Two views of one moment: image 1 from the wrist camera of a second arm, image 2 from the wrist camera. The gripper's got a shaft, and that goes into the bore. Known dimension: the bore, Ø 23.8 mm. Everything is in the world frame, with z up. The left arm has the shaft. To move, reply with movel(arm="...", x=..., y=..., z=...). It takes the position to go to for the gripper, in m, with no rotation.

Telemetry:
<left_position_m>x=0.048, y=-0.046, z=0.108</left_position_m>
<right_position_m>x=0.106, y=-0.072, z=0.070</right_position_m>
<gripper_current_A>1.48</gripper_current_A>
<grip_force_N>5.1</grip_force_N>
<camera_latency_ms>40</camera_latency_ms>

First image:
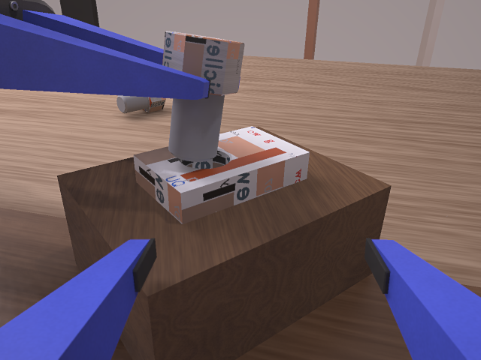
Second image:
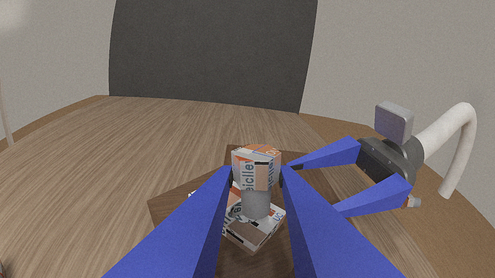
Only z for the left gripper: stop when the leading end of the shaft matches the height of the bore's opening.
movel(arm="left", x=0.048, y=-0.046, z=0.104)

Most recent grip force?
5.1 N
